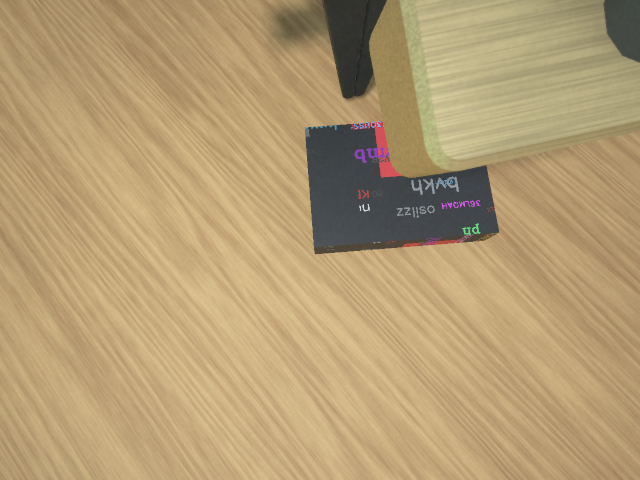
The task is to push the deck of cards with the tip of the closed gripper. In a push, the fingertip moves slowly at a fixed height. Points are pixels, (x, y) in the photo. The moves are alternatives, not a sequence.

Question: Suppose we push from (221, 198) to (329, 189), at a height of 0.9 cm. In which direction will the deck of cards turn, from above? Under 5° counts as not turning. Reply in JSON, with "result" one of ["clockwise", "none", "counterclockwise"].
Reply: {"result": "none"}

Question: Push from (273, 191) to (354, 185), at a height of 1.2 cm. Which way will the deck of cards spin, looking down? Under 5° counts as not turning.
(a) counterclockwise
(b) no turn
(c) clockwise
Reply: b

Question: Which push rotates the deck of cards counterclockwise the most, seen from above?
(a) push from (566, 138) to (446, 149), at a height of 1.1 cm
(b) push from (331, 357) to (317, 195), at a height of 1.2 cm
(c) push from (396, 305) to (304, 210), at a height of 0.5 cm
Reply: (a)
